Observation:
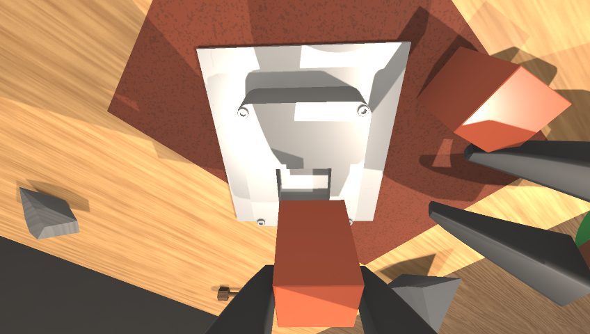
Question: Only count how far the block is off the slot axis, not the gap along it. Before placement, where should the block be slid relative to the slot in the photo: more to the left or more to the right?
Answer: It should be slid more to the left.

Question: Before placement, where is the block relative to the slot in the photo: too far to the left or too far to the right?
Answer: It's too far to the right.

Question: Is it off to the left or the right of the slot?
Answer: right
